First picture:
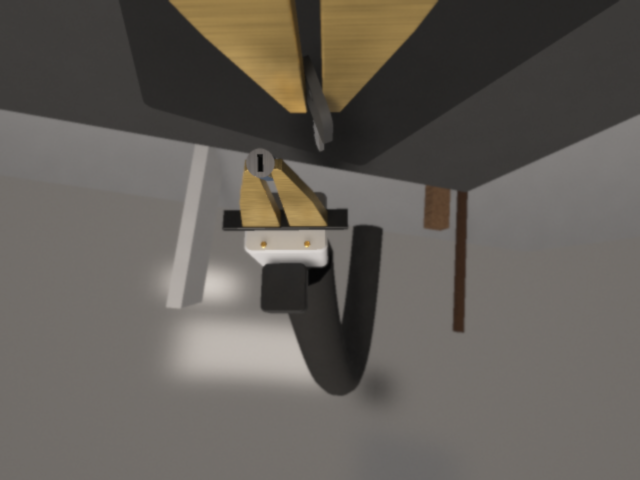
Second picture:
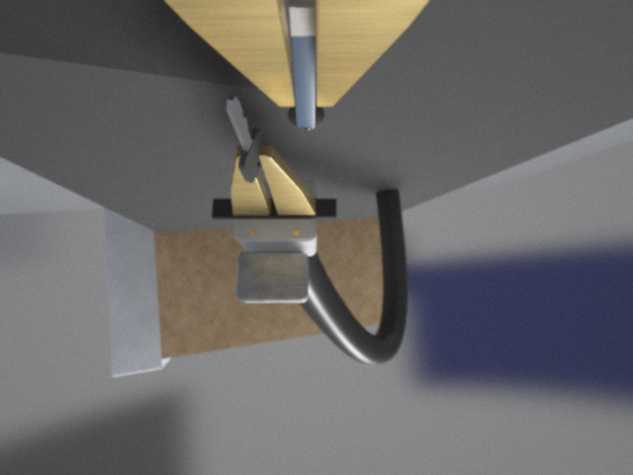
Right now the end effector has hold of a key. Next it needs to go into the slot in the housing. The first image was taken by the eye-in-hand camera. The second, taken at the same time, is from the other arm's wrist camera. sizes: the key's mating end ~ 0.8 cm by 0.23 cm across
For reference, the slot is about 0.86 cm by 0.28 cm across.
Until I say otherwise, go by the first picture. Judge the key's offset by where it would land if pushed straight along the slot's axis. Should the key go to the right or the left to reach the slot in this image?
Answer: The left
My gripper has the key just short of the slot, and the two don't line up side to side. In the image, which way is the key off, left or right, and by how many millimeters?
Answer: Right, 29 mm
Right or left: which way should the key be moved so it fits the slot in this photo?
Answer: left
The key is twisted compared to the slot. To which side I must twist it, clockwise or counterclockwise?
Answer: Clockwise
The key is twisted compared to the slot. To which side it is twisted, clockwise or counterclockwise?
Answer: Counterclockwise
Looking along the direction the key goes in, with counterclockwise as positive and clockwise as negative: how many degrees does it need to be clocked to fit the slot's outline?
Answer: -20°
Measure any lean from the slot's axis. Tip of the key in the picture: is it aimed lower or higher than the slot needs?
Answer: lower
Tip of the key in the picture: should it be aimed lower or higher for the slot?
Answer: higher
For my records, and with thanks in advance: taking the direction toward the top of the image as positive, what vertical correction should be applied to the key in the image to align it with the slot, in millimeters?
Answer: -9 mm
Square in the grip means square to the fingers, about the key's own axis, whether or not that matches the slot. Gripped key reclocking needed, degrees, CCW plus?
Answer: -20°
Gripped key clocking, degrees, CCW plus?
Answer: +20°
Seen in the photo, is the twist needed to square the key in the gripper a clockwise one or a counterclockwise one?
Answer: It's a clockwise twist.
